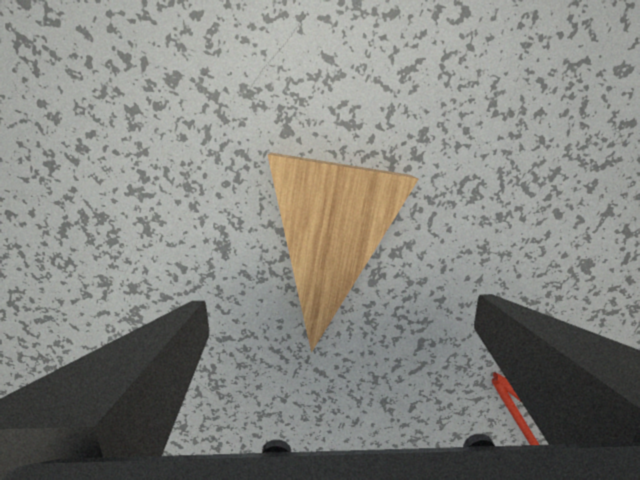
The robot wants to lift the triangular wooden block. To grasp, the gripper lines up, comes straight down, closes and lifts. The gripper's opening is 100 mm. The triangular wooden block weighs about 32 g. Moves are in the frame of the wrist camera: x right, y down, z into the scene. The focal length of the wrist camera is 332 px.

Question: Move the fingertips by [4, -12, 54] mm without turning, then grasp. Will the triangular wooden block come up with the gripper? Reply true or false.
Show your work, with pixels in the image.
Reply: Open fingertips: [248, 271] and [435, 267]
Their height above the table: 6 mm
Way in: clear.
The fingers overlap it by 8 mm from their tips.
Width at the pads: 37 mm
Once gripped, the pads press on it about 20° from head-on.
Weight: about 32 g
Center of mass: [331, 232], 21 mm horizontally from the middle of where it's gripped
The pads can hold that.
Answer: true

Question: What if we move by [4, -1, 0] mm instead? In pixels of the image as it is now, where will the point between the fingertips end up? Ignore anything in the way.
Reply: [354, 311]

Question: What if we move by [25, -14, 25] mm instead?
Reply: [394, 269]

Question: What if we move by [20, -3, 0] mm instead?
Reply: [395, 306]

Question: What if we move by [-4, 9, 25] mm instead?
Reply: [330, 322]

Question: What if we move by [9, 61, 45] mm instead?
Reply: [355, 413]

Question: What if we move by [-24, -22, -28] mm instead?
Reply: [267, 260]

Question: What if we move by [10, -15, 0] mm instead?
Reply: [370, 273]

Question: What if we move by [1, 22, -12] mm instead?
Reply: [347, 385]
